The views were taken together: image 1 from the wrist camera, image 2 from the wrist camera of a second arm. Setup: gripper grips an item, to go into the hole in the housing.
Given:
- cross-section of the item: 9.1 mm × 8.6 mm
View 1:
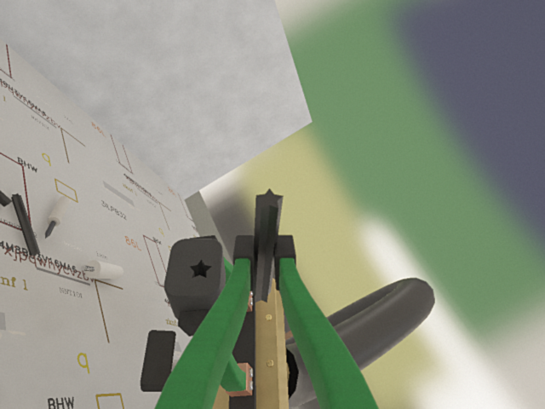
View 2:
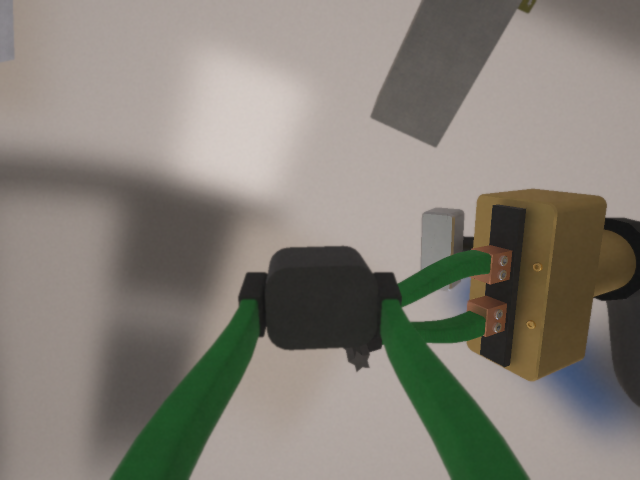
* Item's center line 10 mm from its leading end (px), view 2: (357,350)
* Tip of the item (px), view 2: (360,361)

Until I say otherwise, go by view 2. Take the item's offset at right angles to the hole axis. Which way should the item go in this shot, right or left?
It should go left.
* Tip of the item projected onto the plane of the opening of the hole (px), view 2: (360,362)
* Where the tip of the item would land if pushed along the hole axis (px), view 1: (261,295)

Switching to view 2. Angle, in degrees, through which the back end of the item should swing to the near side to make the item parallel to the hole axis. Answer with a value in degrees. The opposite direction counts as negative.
2
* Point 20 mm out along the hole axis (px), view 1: (195,246)
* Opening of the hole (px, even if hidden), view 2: (323,289)
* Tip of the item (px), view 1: (261,295)

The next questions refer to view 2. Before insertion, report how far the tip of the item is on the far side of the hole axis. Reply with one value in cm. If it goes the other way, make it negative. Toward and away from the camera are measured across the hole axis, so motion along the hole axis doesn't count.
3.29

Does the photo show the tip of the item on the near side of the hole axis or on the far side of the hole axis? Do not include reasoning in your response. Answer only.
Far side
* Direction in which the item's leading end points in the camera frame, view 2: [0.03, 0.19, -0.98]
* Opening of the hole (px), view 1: (200,269)
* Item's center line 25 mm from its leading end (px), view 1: (263,268)
